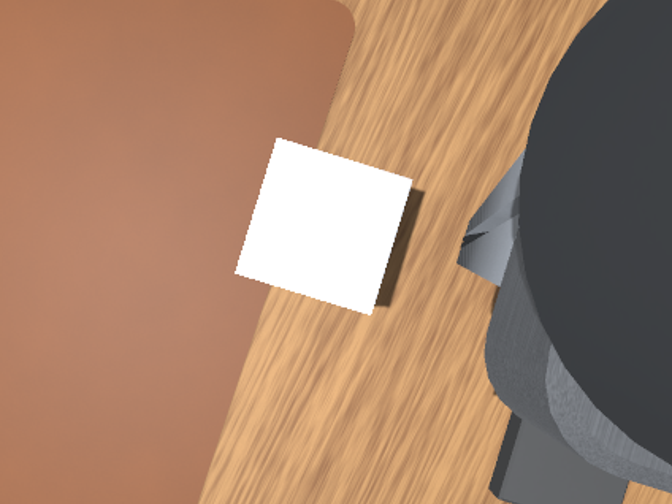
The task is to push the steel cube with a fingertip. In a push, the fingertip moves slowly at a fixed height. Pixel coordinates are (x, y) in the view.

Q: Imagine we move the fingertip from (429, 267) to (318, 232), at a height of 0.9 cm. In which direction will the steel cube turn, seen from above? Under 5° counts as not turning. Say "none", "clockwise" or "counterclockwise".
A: none
